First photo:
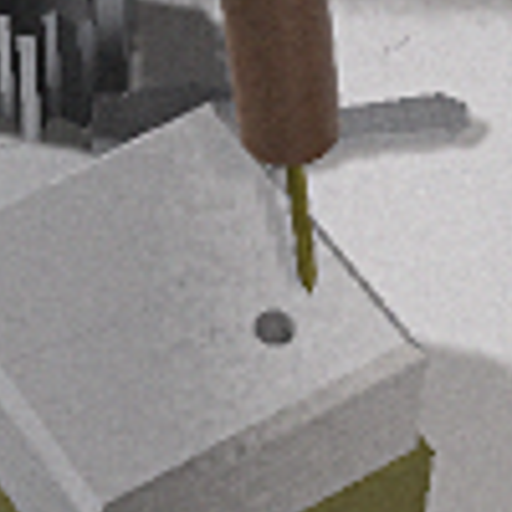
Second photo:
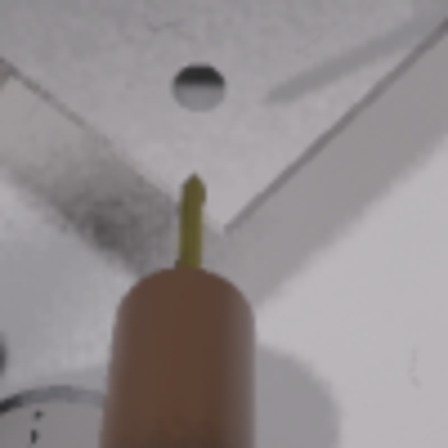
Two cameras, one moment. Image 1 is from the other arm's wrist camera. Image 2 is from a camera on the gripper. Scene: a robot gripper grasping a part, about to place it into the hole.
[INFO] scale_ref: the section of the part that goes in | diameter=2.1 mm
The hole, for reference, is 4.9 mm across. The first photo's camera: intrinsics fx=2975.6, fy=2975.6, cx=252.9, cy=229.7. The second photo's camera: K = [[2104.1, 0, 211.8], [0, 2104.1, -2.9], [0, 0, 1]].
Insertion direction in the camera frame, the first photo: [-0.03, 0.60, 0.80]
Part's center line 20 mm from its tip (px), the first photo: (295, 173)

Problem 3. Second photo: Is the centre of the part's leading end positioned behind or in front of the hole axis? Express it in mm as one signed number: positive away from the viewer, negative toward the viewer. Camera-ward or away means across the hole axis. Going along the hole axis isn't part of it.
3.7

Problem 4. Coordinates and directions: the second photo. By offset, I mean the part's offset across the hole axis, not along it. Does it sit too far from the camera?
Yes.

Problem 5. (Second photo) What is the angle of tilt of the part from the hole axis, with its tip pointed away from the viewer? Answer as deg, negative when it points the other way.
6.9

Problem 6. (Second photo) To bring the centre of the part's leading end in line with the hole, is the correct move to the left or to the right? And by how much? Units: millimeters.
Right, 0.1 mm
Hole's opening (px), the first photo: (274, 327)
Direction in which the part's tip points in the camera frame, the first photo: [0.09, 0.63, 0.77]
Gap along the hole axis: 8.2 mm
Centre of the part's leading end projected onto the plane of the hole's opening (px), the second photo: (196, 124)
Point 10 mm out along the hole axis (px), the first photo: (277, 273)
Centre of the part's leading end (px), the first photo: (309, 293)
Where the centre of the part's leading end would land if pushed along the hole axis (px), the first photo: (306, 336)
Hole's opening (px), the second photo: (199, 88)
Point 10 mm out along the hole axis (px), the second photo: (196, 147)
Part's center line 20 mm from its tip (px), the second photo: (187, 284)
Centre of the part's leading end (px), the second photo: (194, 173)
